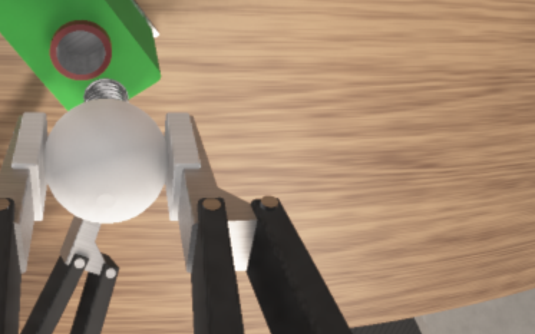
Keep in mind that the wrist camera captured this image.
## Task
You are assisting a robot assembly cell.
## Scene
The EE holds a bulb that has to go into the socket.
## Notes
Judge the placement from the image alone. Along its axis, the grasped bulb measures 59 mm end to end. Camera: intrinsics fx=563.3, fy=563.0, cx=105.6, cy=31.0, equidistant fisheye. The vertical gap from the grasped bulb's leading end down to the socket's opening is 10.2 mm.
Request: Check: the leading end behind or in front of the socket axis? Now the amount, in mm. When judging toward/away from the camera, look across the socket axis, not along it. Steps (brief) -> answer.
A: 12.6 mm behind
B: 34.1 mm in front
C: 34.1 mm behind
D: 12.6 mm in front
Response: Leading end at [106, 96], socket at [80, 53]
Gap along the axis ≈ 10.2 mm
Pushed straight in, it lands at [106, 83]
Its miss has a component of 29.3 px away from the viewer
Scale that way ≈ 2.32 px/mm
Offset = 29.3 / 2.32 = 12.6 mm
Answer: A
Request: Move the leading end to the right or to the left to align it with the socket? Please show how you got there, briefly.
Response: Leading end at [106, 96], socket at [80, 53]
Gap along the axis ≈ 10.2 mm
Pushed straight in, it lands at [106, 83]
Its miss has a component of 26.7 px to the right
Scale that way ≈ 2.62 px/mm
Offset = 26.7 / 2.62 = 10.2 mm
Answer: Left
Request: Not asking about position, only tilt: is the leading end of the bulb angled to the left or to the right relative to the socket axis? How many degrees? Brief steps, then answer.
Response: Leading end at [106, 96]
50 mm back along its center line: [106, 182]
If it were straight, that would be at [106, 182]
The difference has a component of 0.0 px to the left
At about 3.39 px/mm, that's 0.0 / 3.39 = 0.0 mm
Its back end leans asin(0.0 / 50) = 0° that way
Answer: 0°
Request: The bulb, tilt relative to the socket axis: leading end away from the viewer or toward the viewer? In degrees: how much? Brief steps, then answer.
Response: If it were straight, the bulb would be seen about 30° from end-on
It's seen about 30° from end-on
Its back end leans 30 - 30 = 0°
Answer: 0°
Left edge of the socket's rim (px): [56, 52]
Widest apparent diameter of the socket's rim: 49 px
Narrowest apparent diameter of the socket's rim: 44 px
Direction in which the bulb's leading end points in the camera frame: [0.00, -0.40, 0.91]
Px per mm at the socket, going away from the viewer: 2.4
